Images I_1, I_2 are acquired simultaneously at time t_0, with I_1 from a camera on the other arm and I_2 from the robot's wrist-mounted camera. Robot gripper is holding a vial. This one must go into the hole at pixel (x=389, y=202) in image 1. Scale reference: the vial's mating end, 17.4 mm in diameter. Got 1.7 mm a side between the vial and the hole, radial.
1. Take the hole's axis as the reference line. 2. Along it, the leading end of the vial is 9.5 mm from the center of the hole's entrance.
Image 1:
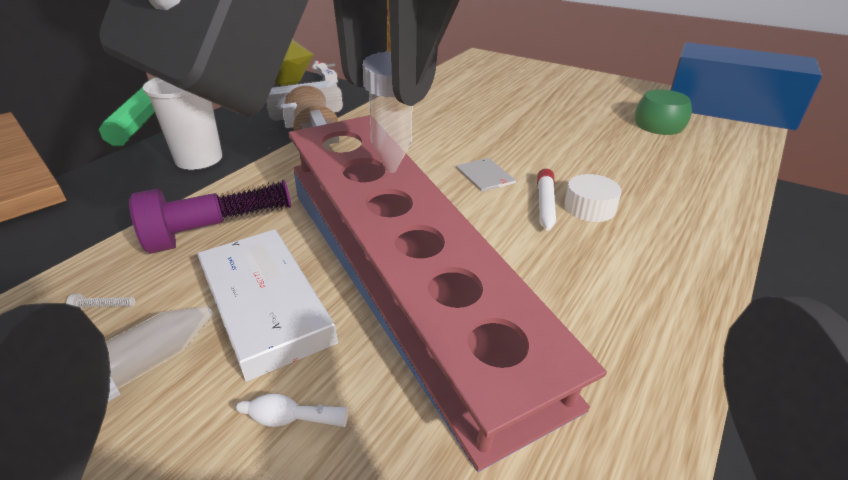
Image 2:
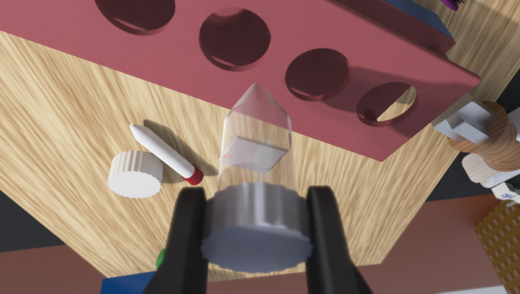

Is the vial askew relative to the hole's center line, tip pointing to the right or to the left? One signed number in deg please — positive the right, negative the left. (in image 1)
0

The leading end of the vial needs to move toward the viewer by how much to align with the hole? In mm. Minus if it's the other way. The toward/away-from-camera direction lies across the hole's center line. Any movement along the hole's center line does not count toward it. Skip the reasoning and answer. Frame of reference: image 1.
+11

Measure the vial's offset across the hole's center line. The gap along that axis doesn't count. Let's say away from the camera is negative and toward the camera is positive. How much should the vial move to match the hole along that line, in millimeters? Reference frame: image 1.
+11 mm

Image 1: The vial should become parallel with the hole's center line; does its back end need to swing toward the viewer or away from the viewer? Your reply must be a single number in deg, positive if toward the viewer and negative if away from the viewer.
-1

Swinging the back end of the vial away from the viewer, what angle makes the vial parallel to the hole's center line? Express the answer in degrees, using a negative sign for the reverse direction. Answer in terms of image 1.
+1
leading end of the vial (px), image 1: [391, 170]
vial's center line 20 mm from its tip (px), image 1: [391, 131]
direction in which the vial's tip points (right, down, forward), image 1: [-0.04, 0.73, 0.68]
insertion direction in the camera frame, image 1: [-0.04, 0.75, 0.67]
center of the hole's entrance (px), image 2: [235, 42]
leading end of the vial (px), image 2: [257, 88]
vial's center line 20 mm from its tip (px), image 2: [257, 138]
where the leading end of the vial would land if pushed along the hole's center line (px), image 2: [257, 68]
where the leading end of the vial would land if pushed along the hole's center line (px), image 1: [391, 187]
